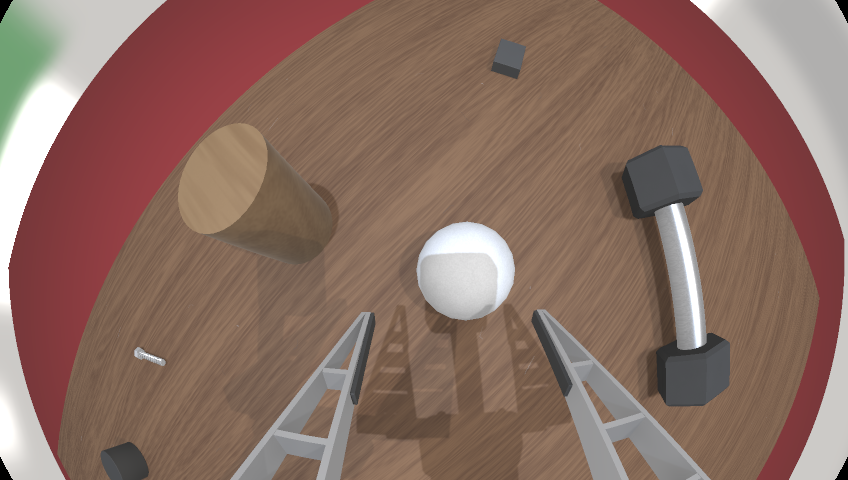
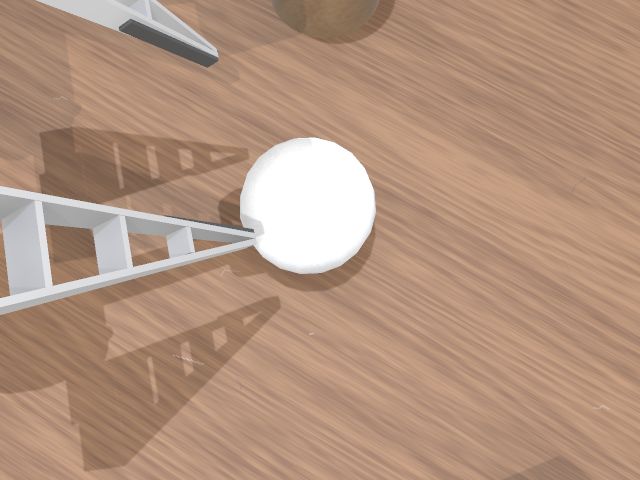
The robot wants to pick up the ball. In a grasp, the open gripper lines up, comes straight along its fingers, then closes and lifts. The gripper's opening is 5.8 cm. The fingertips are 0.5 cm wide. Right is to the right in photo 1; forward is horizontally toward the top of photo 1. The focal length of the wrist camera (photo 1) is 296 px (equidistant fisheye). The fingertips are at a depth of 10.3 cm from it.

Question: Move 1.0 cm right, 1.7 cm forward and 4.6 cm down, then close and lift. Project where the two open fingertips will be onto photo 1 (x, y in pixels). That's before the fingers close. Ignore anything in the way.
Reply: [410, 280] and [519, 278]

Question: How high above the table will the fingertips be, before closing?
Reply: 2.8 cm

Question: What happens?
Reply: It's held firmly, and lifts cleanly.
